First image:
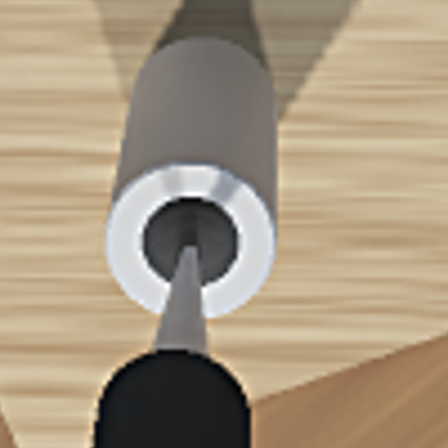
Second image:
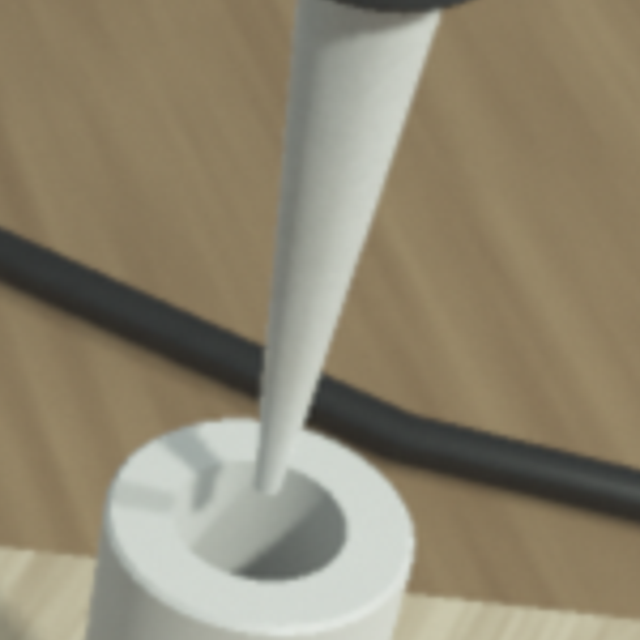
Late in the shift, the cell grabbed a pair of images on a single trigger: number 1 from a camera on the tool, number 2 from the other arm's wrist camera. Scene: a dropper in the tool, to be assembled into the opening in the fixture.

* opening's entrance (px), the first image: (190, 242)
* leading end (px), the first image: (189, 252)
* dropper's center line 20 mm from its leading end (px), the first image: (182, 328)
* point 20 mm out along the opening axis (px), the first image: (183, 316)
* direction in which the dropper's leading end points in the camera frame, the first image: [0.00, -0.27, 0.96]
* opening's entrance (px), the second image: (259, 520)
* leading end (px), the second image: (267, 485)
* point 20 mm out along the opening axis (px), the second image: (310, 275)
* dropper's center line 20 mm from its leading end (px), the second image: (319, 234)
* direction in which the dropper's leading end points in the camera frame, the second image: [-0.07, 0.65, 0.76]
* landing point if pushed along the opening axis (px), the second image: (259, 520)
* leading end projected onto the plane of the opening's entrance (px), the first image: (190, 242)
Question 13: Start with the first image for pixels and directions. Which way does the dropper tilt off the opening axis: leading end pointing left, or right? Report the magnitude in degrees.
0°
